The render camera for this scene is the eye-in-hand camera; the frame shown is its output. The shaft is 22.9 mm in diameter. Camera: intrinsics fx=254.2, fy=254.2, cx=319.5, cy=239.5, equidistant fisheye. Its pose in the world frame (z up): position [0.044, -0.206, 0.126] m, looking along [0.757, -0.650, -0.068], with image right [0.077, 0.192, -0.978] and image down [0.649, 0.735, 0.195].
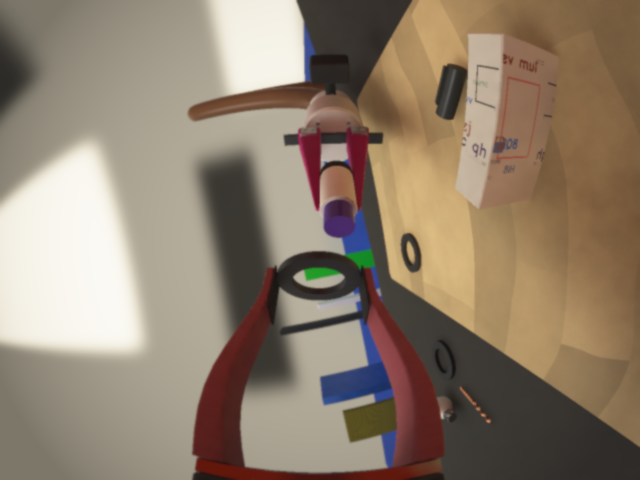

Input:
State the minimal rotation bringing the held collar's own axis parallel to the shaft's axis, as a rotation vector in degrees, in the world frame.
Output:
[1, 0, 1]
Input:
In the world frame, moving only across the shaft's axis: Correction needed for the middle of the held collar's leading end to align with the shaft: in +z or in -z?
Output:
-z
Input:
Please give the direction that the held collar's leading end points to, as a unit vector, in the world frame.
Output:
[-0.02, -0.98, -0.19]
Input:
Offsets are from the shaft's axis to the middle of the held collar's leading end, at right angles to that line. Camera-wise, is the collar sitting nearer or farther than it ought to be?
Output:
nearer
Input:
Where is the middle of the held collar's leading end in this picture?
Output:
[318, 275]
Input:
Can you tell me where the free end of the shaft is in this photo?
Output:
[339, 227]
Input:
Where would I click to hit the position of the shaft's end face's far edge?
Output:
[339, 237]
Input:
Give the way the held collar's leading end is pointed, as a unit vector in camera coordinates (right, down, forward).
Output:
[0.00, -0.77, 0.64]
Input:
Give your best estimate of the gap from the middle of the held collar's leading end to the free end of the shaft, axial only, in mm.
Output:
44.0 mm
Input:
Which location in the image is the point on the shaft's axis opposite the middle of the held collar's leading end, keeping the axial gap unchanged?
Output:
[342, 280]
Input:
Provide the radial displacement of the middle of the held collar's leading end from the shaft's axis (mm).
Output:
15.0 mm
